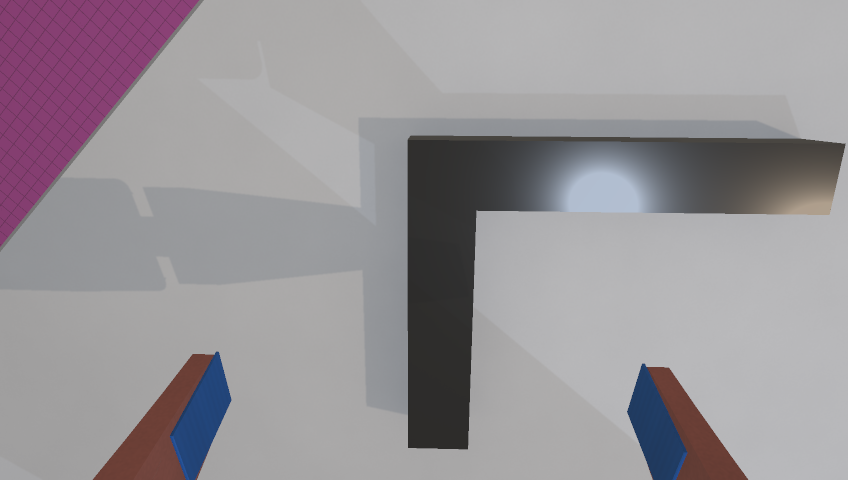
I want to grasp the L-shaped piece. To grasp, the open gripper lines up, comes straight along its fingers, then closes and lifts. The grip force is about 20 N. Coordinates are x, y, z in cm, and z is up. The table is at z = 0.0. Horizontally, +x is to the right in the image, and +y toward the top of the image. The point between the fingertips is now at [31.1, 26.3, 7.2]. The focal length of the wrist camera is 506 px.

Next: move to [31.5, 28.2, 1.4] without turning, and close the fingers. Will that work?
Yes.

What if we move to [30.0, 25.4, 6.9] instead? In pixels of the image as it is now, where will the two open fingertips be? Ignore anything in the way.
[195, 401] and [587, 413]

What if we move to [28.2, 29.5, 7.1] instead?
[96, 259] and [527, 269]

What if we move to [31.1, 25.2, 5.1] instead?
[257, 373] and [604, 383]

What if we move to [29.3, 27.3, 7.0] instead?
[155, 338] and [564, 350]
